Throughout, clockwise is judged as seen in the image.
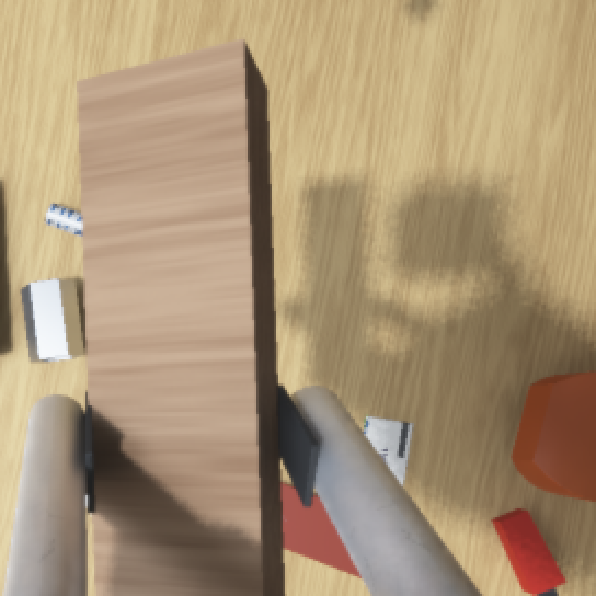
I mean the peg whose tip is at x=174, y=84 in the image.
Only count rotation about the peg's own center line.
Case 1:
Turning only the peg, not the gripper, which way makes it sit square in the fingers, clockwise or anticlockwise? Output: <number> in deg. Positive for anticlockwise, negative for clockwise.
-25
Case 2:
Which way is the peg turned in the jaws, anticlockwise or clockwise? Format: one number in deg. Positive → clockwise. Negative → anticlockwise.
-25
